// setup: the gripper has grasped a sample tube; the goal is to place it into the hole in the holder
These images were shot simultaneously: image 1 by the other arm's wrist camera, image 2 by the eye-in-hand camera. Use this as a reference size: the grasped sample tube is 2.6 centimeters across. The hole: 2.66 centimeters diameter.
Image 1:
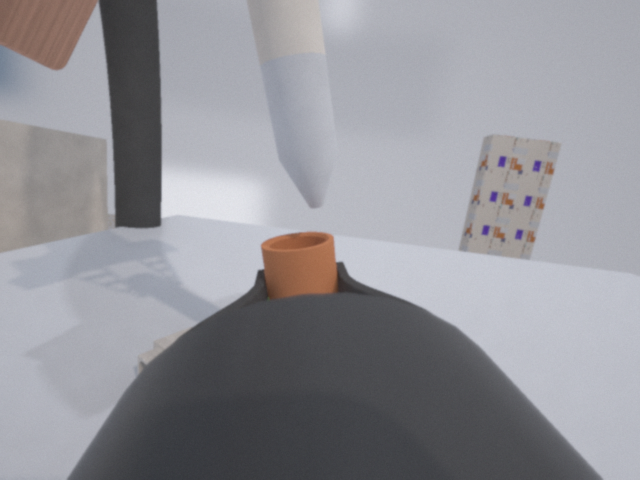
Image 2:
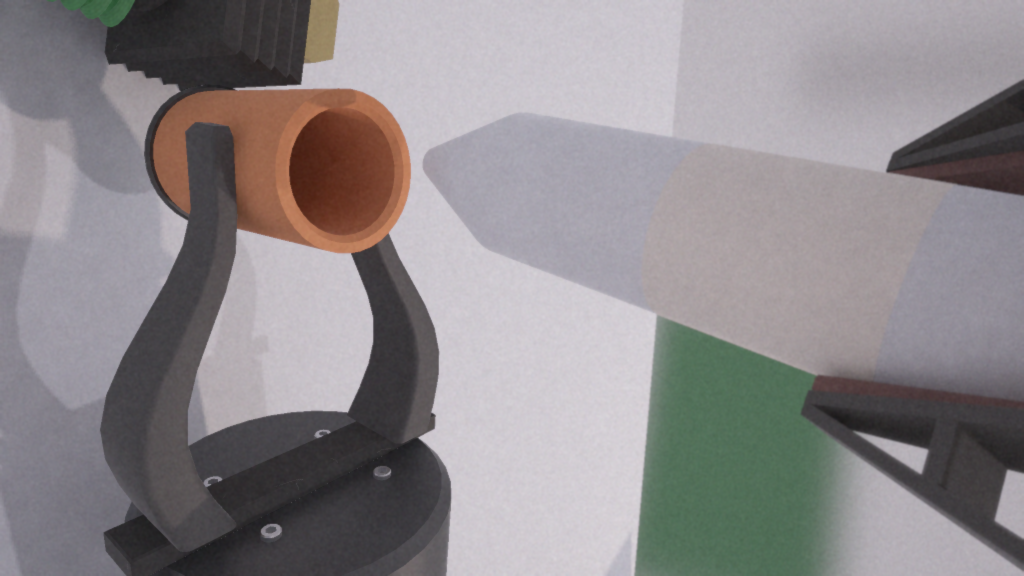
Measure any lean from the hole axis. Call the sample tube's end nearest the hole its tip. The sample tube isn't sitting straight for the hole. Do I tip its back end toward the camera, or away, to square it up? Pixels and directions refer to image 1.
Away
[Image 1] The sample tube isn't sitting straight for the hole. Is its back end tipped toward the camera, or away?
Toward
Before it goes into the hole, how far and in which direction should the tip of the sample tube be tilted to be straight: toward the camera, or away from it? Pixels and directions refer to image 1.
7° toward the camera
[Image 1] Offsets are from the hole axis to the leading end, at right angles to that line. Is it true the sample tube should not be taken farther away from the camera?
Yes
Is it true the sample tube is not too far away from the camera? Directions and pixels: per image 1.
No
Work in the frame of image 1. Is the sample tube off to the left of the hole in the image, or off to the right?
It's off to the right.
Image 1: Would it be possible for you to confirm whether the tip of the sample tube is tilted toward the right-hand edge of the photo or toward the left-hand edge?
It is tilted toward the right-hand edge.
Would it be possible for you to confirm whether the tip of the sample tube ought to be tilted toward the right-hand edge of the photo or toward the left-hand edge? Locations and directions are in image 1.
It ought to be tilted toward the left-hand edge.
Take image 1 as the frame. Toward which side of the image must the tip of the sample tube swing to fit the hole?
Left
